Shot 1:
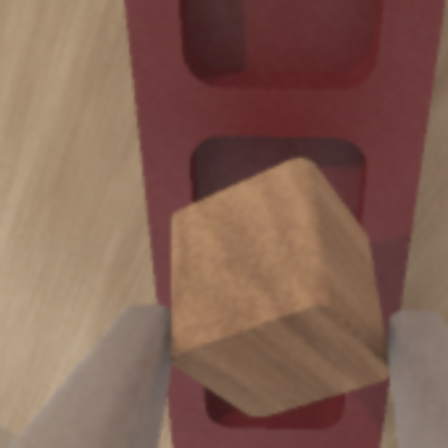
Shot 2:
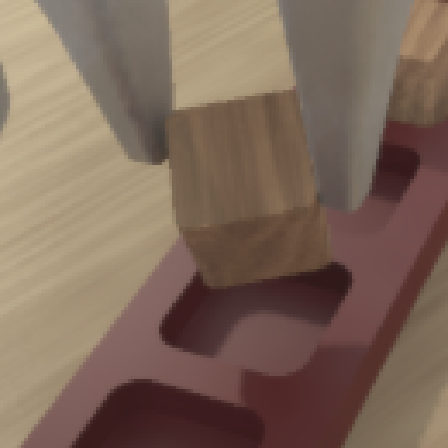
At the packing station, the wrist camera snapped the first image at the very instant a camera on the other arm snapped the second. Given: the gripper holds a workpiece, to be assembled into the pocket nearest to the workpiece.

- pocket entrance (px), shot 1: (277, 217)
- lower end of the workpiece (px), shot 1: (273, 230)
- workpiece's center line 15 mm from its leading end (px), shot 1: (280, 319)
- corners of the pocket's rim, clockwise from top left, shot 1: (187, 134), (370, 138), (355, 289), (197, 286)
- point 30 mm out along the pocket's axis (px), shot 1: (273, 331)
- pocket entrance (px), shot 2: (257, 303)
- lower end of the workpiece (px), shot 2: (262, 221)
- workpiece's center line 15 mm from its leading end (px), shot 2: (247, 179)
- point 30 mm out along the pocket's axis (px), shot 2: (239, 171)
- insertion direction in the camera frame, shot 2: [0.00, 0.80, 0.60]
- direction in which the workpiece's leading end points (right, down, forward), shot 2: [0.02, 0.53, 0.85]
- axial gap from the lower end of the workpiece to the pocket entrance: 14.1 mm
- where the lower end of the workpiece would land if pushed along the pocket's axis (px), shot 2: (270, 279)
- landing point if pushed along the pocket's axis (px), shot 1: (275, 184)

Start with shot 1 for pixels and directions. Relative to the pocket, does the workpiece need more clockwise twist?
Yes.

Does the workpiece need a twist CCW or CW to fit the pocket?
It needs a 30° twist CW.

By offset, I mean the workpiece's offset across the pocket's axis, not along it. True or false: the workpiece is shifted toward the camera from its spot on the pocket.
True

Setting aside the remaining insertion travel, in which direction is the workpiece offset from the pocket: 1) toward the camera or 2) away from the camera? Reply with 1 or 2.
1

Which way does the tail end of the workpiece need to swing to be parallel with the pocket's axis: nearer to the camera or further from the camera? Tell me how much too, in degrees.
20 degrees nearer

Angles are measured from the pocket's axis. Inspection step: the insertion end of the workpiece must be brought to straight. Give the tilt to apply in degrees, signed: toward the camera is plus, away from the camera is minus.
-20°

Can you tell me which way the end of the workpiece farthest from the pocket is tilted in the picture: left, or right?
Right

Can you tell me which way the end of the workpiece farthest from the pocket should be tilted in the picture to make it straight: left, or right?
Left

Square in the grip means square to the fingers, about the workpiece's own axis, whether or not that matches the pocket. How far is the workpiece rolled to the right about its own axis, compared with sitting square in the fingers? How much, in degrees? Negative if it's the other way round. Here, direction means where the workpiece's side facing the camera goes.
-29

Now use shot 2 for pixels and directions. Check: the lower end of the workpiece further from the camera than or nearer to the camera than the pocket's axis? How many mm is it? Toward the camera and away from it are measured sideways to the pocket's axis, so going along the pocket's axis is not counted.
5.2 mm further

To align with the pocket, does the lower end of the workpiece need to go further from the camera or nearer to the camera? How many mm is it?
5.2 mm nearer

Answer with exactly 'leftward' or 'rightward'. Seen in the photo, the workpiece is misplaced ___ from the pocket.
rightward
